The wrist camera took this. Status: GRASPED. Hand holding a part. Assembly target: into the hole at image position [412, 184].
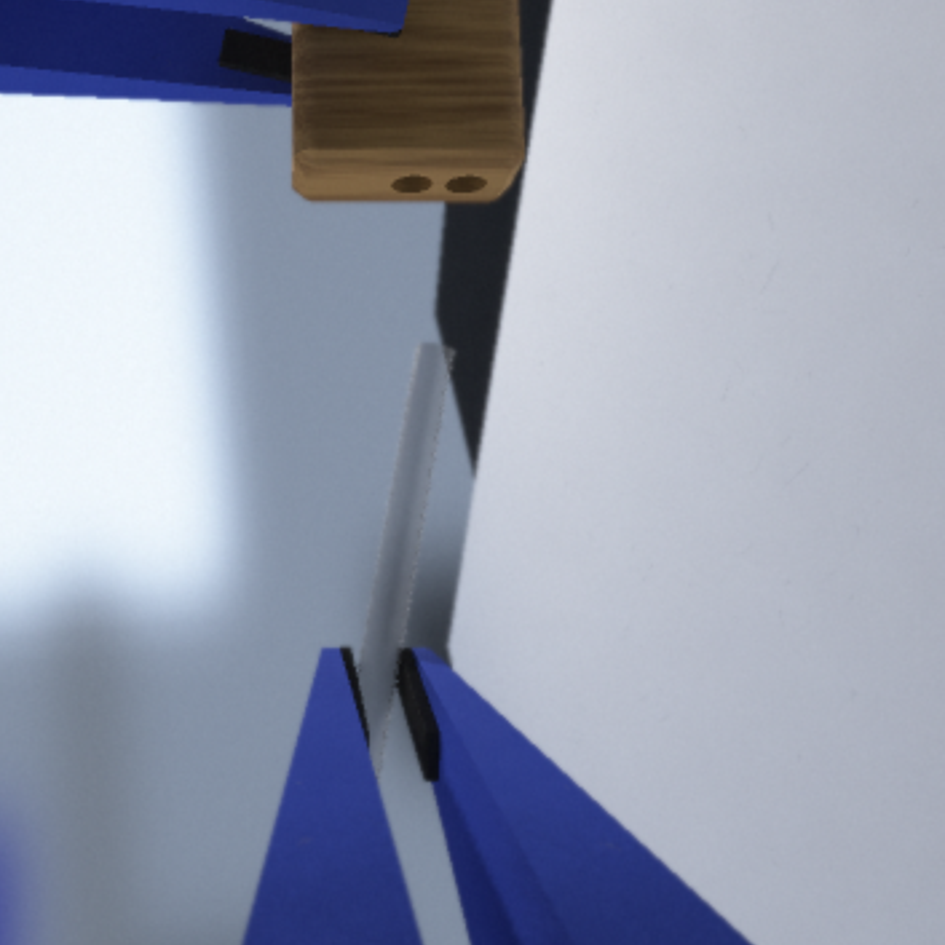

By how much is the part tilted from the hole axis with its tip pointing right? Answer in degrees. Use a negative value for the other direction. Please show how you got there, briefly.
Tip at [434, 349]
50 mm back along its center line: [383, 635]
If it were straight, that would be at [441, 642]
The difference has a component of 57.6 px left
At about 6.18 px/mm, that's 57.6 / 6.18 = 9.3 mm
Its rear end leans asin(9.3 / 50) = 11° that way, so its tip points right
=> +11
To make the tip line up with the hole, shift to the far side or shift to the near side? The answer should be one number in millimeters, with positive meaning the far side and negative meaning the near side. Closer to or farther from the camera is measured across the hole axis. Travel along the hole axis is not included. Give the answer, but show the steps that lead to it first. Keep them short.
Tip at [434, 349], hole at [412, 184]
Gap along the axis ≈ 29.3 mm
Pushed straight in, it lands at [430, 191]
Its miss has a component of 7.9 px to the far side
Scale that way ≈ 2.33 px/mm
Offset = 7.9 / 2.33 = 3.4 mm
=> -3.4
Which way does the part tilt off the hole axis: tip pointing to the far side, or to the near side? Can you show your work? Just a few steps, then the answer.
If it were straight, the part would be seen about 74° from end-on
It's seen about 70° from end-on
Its rear end leans 74 - 70 = 4° to the near side, so its tip points to the far side
=> far side
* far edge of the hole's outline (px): [412, 193]
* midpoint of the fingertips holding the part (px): [373, 667]
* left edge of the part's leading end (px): [415, 347]
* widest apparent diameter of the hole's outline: 42 px
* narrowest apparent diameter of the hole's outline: 17 px
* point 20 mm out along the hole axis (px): [414, 292]
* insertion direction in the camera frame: [0.01, -0.98, 0.19]
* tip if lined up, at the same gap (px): [415, 344]
